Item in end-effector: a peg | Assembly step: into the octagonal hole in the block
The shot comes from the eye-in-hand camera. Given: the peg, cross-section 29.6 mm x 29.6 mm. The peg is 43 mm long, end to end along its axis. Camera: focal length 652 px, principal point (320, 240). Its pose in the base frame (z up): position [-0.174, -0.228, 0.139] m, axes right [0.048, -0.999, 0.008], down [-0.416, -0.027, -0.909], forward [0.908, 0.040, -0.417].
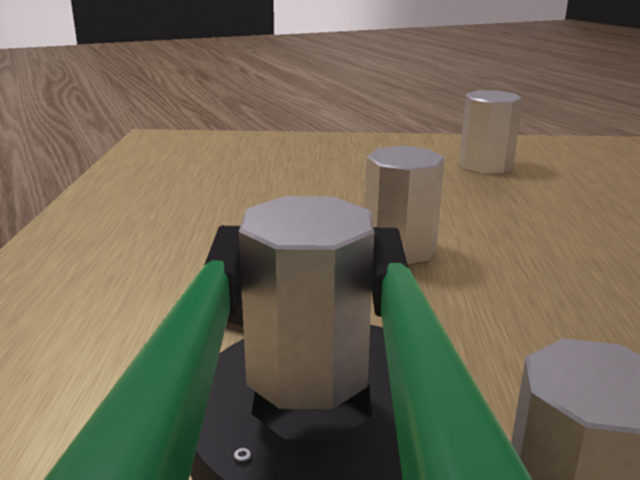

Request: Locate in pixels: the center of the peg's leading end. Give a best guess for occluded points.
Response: (307, 373)
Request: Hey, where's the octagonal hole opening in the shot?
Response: (312, 398)
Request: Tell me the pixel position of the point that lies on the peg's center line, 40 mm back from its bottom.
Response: (307, 228)
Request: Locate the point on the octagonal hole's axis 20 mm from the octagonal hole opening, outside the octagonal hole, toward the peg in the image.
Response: (312, 334)
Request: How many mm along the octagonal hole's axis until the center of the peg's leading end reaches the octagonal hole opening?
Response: 9.5 mm
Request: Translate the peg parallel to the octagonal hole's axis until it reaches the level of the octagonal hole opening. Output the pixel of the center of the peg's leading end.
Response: (307, 403)
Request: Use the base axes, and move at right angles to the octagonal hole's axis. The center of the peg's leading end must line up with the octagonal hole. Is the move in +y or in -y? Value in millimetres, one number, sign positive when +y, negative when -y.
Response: -1.1
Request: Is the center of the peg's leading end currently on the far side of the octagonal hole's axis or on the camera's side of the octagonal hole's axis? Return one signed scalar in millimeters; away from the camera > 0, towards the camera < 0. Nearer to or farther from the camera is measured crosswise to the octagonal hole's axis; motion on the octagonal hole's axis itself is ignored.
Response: -1.8
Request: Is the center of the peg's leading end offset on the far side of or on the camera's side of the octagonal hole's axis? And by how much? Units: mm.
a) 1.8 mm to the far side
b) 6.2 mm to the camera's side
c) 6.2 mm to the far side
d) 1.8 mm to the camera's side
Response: d
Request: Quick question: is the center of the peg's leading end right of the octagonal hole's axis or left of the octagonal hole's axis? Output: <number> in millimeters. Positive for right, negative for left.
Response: -1.2
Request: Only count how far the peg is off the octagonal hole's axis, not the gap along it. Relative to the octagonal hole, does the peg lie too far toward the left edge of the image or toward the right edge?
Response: It lies too far toward the left edge.
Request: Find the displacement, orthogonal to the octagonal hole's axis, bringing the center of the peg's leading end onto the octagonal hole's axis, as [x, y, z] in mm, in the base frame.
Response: [1.8, -1.1, 0.0]
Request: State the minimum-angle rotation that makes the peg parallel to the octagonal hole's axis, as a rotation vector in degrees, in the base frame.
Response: [0, 0, 0]
